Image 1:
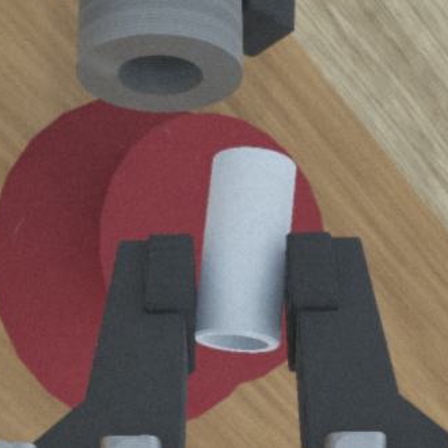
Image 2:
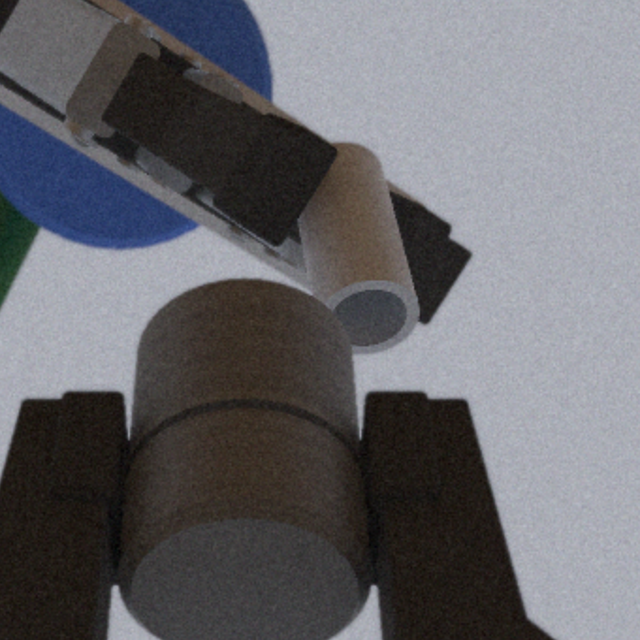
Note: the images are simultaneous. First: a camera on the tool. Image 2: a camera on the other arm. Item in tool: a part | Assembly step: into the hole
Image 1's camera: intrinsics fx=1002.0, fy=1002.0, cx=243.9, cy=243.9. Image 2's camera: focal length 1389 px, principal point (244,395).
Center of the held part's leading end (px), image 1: (254,164)
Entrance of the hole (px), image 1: (160,76)
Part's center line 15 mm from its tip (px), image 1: (244,260)
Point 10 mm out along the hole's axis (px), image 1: (159,138)
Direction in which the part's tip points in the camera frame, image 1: [0.10, -0.95, 0.31]
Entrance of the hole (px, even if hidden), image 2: (244,363)
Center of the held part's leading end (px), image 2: (368,318)
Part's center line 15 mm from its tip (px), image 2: (350,237)
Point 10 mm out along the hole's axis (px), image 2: (244,307)
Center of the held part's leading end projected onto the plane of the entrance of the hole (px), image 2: (375,383)
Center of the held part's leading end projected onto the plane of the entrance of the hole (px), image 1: (252,94)

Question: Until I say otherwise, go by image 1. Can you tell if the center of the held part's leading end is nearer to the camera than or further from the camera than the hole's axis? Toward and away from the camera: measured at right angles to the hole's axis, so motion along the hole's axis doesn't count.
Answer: Further

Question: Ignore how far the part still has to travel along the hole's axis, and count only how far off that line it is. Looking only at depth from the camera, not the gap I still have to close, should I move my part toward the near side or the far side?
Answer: Toward the near side.

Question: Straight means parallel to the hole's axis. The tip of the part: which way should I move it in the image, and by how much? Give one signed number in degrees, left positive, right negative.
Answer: 7°

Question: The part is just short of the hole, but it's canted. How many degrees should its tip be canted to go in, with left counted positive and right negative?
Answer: +7°

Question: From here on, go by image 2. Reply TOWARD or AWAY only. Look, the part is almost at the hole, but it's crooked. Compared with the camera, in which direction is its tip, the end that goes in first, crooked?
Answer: AWAY
